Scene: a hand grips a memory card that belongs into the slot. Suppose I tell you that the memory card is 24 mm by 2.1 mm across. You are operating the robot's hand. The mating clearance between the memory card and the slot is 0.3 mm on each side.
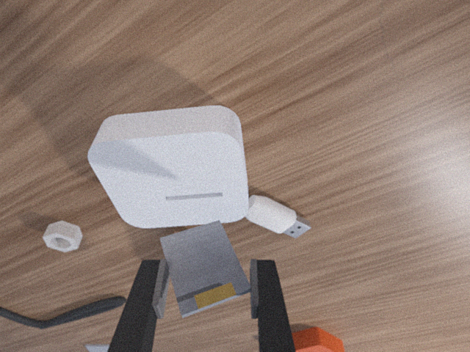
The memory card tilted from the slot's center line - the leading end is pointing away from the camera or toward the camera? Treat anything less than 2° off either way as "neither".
Away
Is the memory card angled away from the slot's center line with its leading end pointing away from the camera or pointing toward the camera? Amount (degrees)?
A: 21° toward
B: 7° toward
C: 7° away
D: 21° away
C
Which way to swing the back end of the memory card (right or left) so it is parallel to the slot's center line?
Left
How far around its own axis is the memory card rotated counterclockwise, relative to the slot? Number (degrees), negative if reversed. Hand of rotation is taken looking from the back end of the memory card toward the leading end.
-7
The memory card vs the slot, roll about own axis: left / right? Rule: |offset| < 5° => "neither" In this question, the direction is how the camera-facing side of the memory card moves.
Right
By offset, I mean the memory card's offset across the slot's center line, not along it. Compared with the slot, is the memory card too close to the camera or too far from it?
Too far
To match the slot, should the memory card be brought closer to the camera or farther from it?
Closer
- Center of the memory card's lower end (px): [190, 230]
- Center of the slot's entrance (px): [193, 196]
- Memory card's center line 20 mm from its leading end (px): [206, 272]
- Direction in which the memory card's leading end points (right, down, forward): [-0.37, -0.62, 0.69]
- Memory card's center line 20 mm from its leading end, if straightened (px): [185, 277]
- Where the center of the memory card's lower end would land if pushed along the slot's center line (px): [194, 198]
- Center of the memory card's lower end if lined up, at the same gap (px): [190, 227]
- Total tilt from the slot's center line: 22°
